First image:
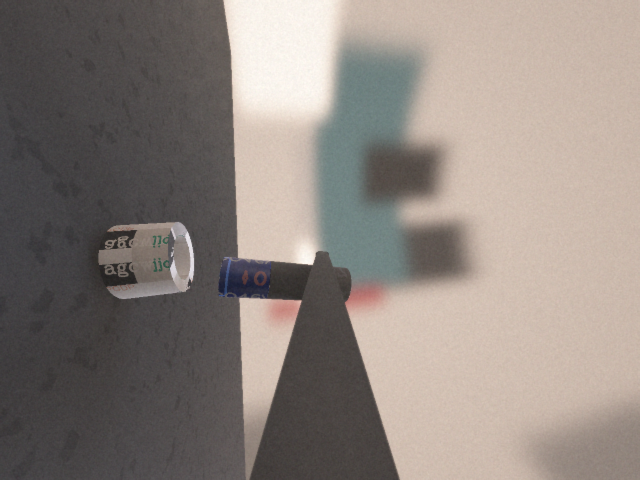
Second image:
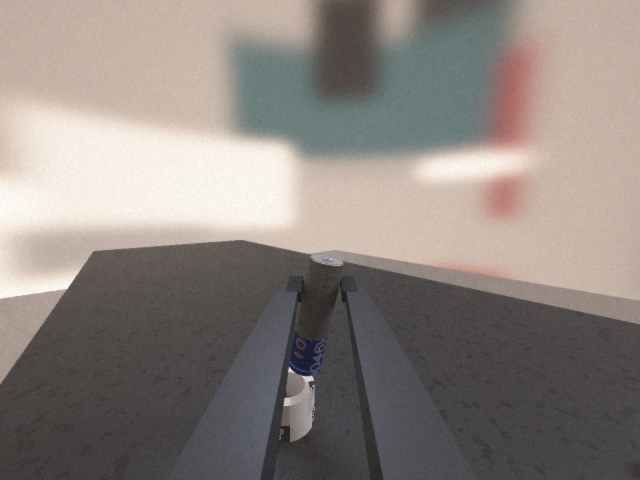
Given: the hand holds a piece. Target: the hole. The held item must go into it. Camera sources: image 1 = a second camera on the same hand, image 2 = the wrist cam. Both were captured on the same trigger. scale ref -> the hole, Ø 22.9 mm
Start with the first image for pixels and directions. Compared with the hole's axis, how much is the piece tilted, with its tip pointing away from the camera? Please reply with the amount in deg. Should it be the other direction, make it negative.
-3

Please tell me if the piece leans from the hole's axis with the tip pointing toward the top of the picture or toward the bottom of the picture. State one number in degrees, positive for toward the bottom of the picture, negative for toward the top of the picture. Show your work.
Tip at (221, 276)
50 mm back along its center line: (313, 282)
If it were straight, that would be at (314, 266)
The difference has a component of 16.6 px toward the bottom of the picture
At about 1.72 px/mm, that's 16.6 / 1.72 = 9.7 mm
Its tail end leans asin(9.7 / 50) = 11° that way, so its tip points toward the top of the picture
Final answer: -11

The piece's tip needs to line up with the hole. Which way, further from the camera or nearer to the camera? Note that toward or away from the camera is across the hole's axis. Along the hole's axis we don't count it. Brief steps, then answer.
The first image: tip at (221, 276), hole at (182, 256)
The second image: tip at (304, 364), hole at (288, 384)
Let g be the gap along the axis, d the offset away from the first image's camera, and s the offset downward in the first image
s ≈ 12.0 mm
In the first image it looks 16.5 mm out along the axis: 0.95 g + 0.3 d - 0.01 s = 16.5
In the second image it looks 10.8 mm across the axis (right is positive): 0.57 d + 0.82 s = 10.8
Solving: g = 17.0 mm, d = 1.7 mm
Final answer: Nearer
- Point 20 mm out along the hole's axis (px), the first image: (225, 253)
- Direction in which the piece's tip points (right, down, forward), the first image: [-0.95, -0.11, -0.28]
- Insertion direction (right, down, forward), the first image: [-0.97, 0.09, -0.24]
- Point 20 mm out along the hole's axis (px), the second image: (287, 356)
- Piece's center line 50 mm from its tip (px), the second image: (320, 291)
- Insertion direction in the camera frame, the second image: [0.00, 0.99, 0.15]
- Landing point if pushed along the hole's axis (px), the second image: (305, 388)
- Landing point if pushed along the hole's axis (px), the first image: (185, 280)

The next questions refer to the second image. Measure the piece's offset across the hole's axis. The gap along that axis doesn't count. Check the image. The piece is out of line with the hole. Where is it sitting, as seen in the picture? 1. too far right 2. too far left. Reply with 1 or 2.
1

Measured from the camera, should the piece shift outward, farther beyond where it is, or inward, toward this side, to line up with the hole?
Outward

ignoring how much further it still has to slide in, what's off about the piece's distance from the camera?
it's too close
